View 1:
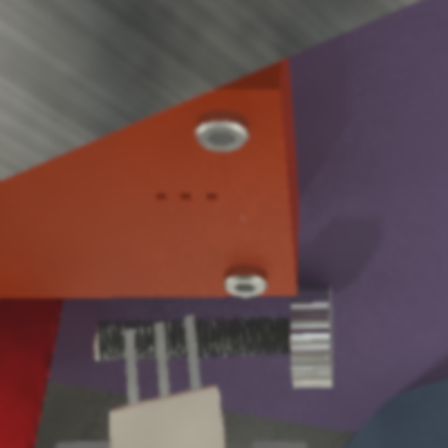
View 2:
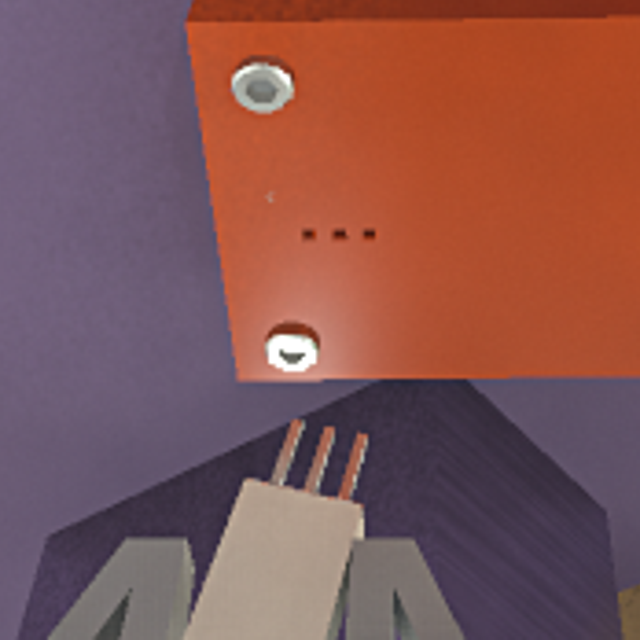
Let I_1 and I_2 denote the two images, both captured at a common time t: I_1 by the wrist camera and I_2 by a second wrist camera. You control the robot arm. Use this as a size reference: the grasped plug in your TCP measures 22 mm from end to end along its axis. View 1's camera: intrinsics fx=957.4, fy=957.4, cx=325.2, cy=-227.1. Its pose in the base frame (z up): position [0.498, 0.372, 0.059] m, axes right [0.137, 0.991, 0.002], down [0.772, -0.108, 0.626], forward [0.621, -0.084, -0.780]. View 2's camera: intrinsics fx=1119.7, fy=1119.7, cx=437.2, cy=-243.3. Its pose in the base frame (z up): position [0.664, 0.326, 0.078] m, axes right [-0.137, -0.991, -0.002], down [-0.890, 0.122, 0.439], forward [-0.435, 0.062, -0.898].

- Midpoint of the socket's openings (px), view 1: [185, 197]
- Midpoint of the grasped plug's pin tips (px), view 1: [159, 324]
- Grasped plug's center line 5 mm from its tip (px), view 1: [164, 390]
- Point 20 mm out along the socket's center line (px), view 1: [159, 428]
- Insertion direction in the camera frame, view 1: [0.00, -0.63, 0.78]
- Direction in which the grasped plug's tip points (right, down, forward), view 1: [-0.21, -0.67, 0.71]
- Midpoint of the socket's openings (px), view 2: [339, 235]
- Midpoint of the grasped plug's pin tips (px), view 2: [330, 430]
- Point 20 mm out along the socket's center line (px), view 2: [315, 475]
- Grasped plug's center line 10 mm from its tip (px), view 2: [285, 565]
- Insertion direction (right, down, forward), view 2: [0.00, -0.44, 0.90]
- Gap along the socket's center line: 0.0137 m
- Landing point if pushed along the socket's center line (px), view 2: [344, 274]
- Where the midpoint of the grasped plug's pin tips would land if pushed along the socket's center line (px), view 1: [178, 172]

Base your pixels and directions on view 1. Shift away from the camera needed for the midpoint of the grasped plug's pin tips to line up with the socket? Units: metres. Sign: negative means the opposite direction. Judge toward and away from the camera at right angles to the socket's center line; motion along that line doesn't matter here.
0.0048

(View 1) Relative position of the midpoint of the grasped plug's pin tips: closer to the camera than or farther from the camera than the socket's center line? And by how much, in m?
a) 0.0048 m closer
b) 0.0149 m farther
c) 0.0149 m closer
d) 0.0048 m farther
a

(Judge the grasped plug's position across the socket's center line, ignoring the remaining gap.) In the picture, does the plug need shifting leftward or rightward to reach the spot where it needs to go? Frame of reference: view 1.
It needs shifting rightward.

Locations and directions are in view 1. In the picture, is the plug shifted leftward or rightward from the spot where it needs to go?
It's shifted leftward.

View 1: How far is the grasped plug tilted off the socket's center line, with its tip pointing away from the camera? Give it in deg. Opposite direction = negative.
-3

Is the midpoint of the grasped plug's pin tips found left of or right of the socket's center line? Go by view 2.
Right
